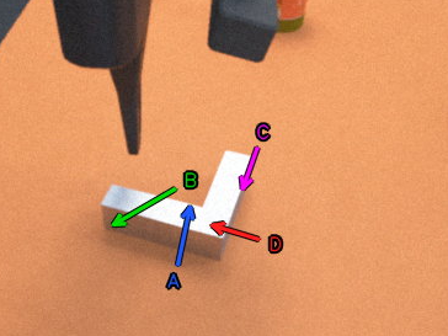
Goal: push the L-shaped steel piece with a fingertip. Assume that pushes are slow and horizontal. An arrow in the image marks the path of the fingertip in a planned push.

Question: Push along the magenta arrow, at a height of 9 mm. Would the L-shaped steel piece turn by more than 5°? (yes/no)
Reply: yes

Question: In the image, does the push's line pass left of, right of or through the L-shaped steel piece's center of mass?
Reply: Right of it

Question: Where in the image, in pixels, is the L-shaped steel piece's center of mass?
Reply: [190, 210]
